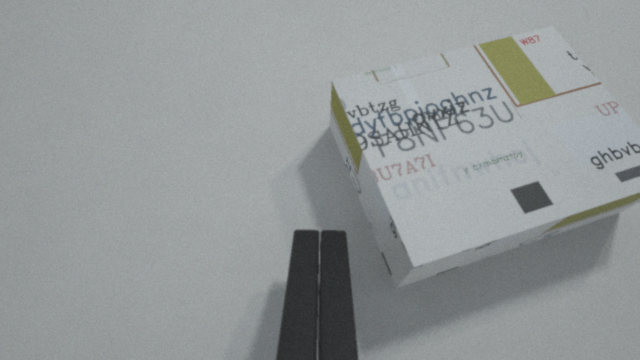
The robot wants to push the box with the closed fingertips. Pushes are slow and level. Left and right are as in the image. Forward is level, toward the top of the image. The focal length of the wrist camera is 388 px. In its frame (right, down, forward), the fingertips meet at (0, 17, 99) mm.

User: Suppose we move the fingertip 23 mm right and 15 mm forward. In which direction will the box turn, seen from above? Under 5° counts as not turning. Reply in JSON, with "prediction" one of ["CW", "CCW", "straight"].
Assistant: {"prediction": "straight"}

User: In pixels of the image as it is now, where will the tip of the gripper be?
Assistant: (404, 194)
